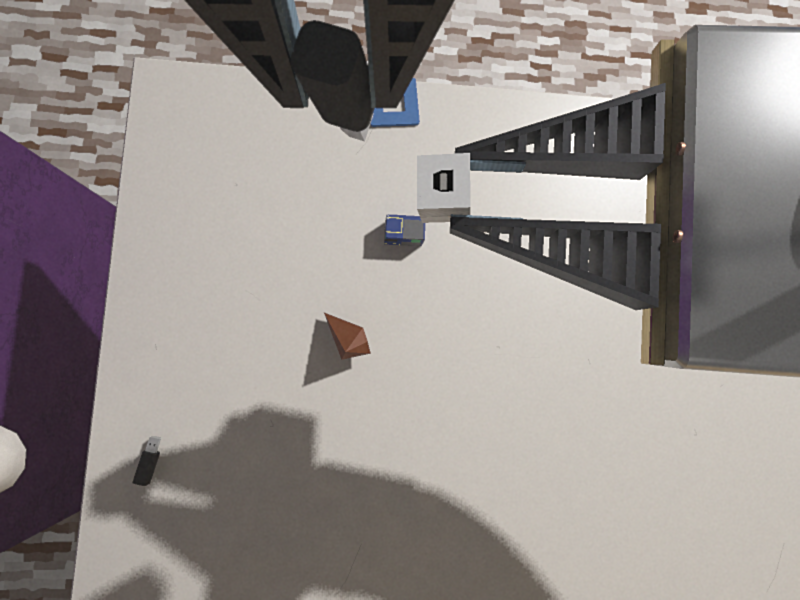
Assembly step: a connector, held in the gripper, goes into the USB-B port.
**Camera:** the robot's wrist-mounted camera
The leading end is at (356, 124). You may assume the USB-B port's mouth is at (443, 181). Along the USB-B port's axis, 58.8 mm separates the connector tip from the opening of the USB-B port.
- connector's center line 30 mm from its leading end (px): (333, 71)
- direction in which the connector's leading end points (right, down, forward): [0.07, 0.02, 1.00]
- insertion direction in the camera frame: [0.13, 0.08, 0.99]
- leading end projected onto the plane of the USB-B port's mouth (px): (390, 188)

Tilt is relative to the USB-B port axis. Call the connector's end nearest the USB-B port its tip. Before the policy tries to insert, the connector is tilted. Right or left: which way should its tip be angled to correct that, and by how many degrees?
Right, 2.2 degrees

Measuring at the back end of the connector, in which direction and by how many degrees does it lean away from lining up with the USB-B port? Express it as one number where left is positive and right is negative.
-2.2°

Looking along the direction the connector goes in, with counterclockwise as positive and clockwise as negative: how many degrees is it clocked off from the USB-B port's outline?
-18.2°

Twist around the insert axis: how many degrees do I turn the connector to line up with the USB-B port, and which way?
18.2°, counterclockwise

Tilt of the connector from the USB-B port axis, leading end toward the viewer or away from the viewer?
away

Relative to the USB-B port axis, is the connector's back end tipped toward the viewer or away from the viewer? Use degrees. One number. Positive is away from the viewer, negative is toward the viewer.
-4.5
